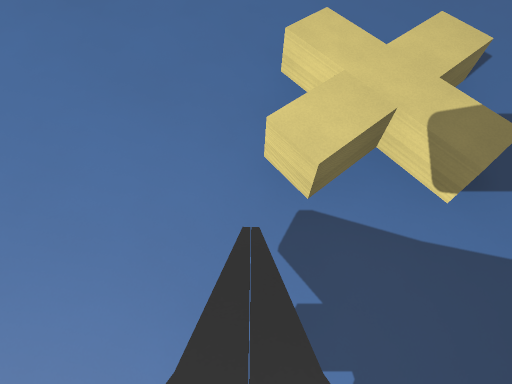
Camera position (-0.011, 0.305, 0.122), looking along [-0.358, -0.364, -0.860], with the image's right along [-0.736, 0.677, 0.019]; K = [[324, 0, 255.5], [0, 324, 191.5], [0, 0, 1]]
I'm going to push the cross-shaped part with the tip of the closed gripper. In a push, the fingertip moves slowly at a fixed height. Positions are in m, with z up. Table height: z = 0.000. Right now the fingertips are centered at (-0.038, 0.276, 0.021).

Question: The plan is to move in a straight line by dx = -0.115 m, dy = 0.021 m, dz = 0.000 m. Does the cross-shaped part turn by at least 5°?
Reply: Yes
